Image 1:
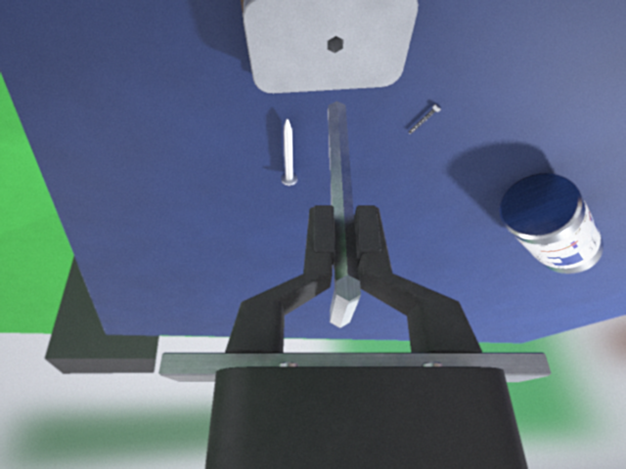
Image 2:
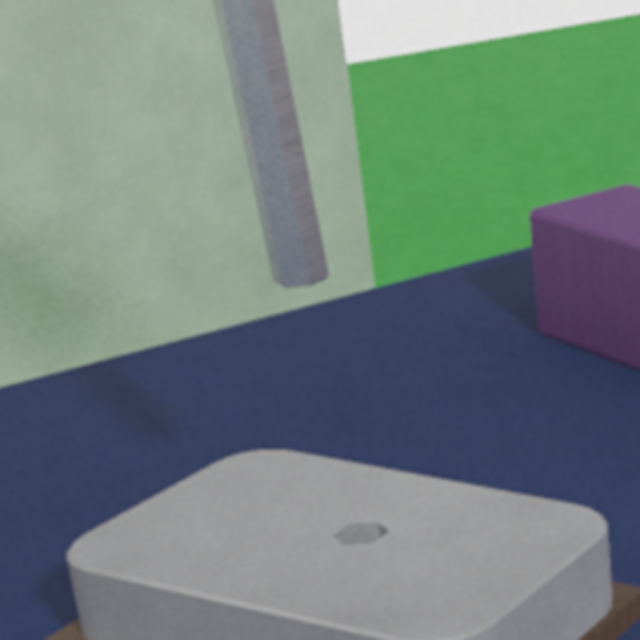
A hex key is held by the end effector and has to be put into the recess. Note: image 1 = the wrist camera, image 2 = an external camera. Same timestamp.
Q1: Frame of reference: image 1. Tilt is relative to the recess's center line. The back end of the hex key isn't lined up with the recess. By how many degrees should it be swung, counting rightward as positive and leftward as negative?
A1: +4°
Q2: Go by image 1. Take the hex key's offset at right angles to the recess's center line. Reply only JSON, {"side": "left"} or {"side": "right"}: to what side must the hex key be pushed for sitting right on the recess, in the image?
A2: {"side": "right"}
